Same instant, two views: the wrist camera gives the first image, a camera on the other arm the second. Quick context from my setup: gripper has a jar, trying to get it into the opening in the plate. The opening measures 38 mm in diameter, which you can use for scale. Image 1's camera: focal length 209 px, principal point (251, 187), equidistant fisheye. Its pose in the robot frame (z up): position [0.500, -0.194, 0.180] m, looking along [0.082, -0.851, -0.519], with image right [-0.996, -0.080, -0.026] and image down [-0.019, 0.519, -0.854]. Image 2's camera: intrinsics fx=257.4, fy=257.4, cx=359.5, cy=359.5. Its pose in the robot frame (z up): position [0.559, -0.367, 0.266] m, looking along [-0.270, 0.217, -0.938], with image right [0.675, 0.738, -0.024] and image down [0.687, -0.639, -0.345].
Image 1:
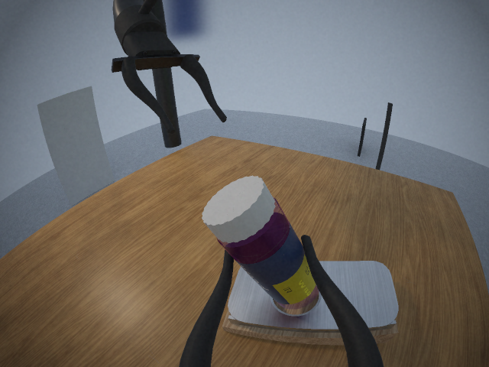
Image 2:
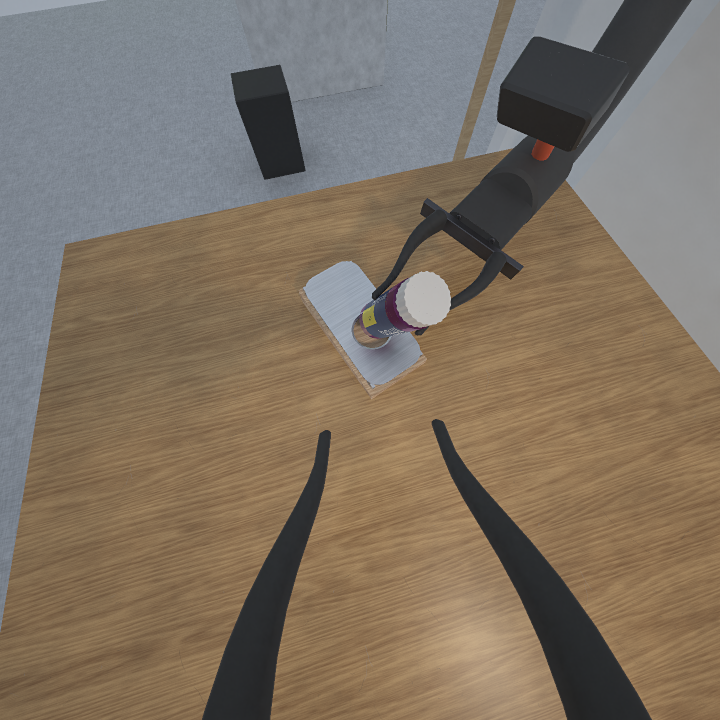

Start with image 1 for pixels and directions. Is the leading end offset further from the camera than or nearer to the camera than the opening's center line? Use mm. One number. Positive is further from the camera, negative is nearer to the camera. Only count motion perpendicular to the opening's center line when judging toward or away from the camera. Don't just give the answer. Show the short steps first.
Image 1: leading end at (297, 288), opening at (295, 293)
Image 2: leading end at (376, 320), opening at (372, 329)
Let g be the gap along the axis, d the offset away from image 1's camera, and s the offset to the right in image 1
s ≈ 1.2 mm
In image 1 it looks 4.0 mm out along the axis: 0.51 g + 0.86 d - 0.01 s = 4.0
In image 2 it looks 9.8 mm out along the axis: 0.39 g - 0.67 d + 0.63 s = 9.8
Solving: g = 15.5 mm, d = -4.5 mm
=> -4.5
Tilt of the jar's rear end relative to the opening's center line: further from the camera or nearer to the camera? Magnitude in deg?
nearer, 5 degrees
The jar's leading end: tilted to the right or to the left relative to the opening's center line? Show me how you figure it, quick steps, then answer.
Leading end at (297, 288)
50 mm back along its center line: (268, 249)
If it were straight, that would be at (300, 241)
The difference has a component of 31.5 px to the left
At about 1.74 px/mm, that's 31.5 / 1.74 = 18.1 mm
Its rear end leans asin(18.1 / 50) = 21° that way, so its leading end points to the right
=> right
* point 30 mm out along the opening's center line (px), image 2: (374, 317)
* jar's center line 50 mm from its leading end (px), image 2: (399, 310)
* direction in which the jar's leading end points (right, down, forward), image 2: [-0.31, 0.01, 0.95]
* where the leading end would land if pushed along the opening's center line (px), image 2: (375, 326)
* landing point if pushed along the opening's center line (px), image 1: (296, 298)
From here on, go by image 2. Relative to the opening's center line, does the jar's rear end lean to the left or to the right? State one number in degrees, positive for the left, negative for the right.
-19
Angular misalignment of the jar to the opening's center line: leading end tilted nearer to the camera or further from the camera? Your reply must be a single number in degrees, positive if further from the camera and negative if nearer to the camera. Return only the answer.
11
